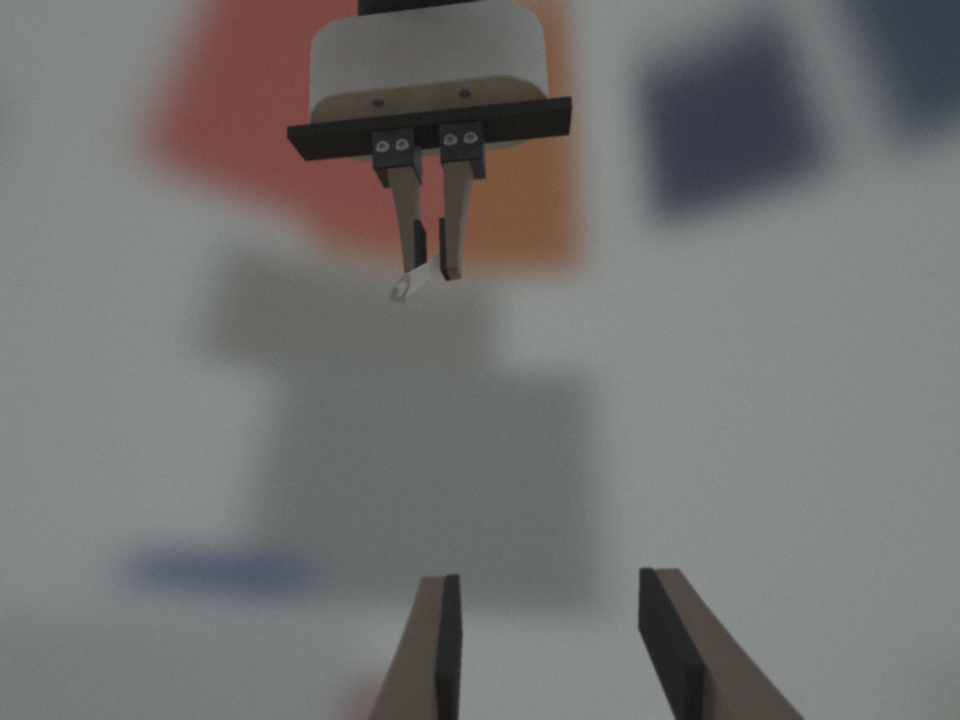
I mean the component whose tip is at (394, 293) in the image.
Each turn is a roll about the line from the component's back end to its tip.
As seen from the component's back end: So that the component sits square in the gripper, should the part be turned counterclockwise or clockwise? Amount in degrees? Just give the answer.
31° clockwise

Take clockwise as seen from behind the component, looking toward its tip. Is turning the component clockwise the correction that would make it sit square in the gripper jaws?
yes
